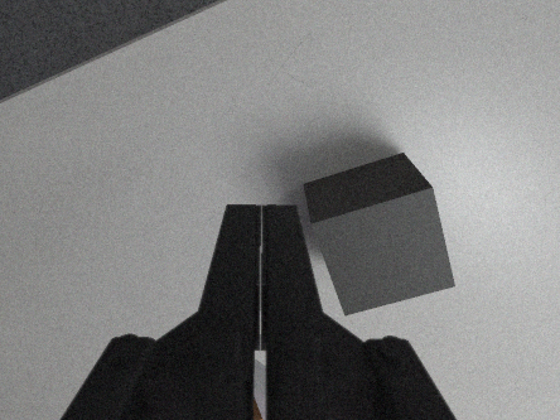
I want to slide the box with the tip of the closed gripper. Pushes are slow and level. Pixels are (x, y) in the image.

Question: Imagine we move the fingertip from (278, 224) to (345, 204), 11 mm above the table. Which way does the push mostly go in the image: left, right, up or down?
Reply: right

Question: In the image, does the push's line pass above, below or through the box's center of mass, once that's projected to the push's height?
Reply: Above it

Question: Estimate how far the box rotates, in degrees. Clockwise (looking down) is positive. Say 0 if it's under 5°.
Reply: 28
